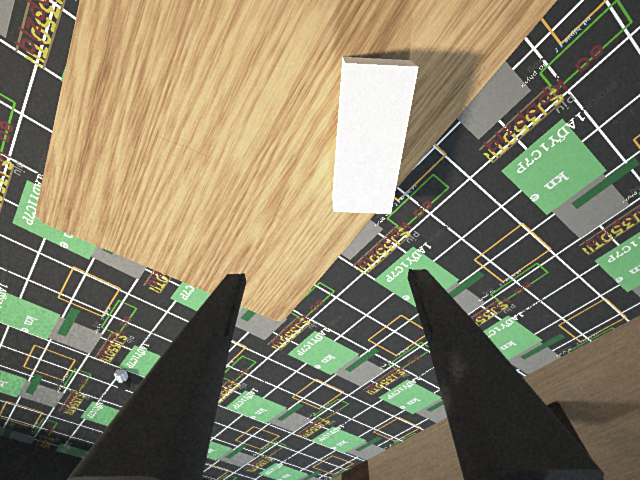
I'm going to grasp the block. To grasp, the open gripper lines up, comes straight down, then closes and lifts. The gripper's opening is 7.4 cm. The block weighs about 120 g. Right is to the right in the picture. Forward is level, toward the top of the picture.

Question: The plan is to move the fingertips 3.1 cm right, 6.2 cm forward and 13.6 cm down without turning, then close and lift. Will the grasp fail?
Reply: No.

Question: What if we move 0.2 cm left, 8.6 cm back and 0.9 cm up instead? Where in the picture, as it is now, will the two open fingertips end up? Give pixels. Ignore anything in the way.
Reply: (257, 401) and (385, 398)

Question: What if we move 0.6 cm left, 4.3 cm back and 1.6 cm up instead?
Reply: (238, 364) and (390, 361)

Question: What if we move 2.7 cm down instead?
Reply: (254, 243) and (397, 239)

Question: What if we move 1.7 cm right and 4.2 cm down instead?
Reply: (289, 227) and (423, 224)

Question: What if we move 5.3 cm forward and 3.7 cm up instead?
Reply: (200, 223) and (462, 216)

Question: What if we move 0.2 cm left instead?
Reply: (240, 277) and (402, 273)

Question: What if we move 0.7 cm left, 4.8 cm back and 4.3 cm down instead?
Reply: (254, 289) and (371, 287)

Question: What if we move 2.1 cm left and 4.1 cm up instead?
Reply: (168, 351) and (372, 347)
